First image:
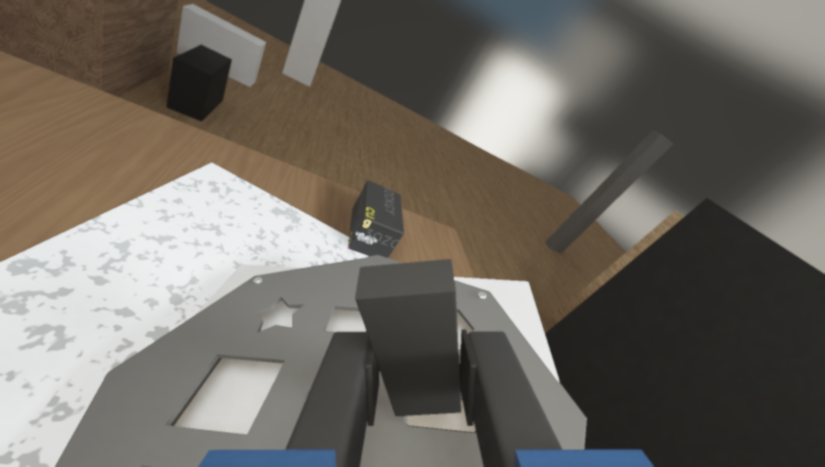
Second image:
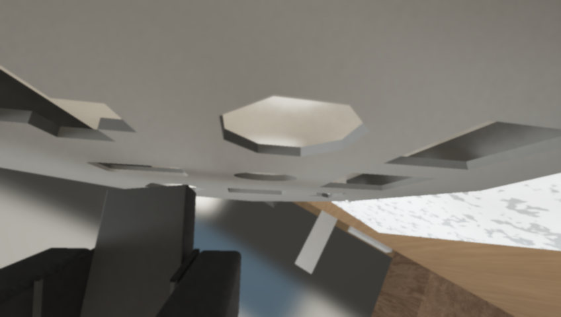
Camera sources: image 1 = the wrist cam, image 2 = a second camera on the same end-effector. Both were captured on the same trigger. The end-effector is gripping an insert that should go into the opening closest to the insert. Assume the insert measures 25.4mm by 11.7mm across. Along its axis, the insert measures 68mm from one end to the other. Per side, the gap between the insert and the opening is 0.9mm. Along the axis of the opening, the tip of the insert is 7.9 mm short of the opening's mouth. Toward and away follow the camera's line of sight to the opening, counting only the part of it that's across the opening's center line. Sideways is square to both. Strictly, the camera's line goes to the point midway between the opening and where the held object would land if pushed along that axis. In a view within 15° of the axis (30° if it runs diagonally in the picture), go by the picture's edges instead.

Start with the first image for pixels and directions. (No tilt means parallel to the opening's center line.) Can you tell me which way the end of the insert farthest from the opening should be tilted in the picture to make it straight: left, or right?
Right

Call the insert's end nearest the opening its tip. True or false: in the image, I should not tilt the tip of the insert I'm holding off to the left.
False
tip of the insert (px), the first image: (427,399)
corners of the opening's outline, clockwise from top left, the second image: (88,162), (177,168), (186,175), (110,171)

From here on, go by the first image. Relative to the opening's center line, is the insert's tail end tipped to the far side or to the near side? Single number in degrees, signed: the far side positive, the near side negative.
-9

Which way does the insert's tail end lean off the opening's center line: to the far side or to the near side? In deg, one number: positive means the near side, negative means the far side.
9
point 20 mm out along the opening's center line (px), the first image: (444,378)
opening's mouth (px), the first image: (441,410)
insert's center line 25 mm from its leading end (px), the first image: (421,365)
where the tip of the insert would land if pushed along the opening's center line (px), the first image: (426,410)

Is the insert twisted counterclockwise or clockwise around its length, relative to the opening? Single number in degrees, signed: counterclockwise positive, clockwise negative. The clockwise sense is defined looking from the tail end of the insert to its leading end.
6
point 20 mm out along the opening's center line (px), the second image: (130,227)
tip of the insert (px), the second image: (155,191)
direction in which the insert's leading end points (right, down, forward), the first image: [0.11, 0.77, 0.62]
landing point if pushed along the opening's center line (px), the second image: (159,170)
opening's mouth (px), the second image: (142,169)

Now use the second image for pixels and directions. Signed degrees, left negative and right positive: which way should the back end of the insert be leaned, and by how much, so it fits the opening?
-2°
